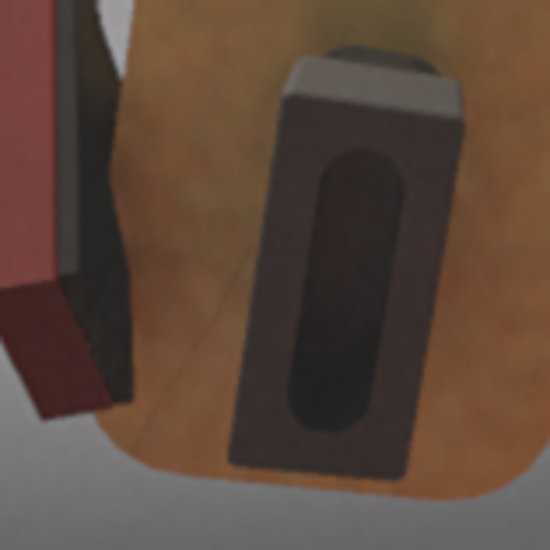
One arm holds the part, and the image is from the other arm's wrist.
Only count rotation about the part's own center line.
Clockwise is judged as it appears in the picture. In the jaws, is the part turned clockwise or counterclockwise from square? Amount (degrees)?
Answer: Clockwise, 18°
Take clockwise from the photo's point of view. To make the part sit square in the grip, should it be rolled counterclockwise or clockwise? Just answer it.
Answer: Counterclockwise
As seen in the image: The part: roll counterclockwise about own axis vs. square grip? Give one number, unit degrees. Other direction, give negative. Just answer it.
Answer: -18
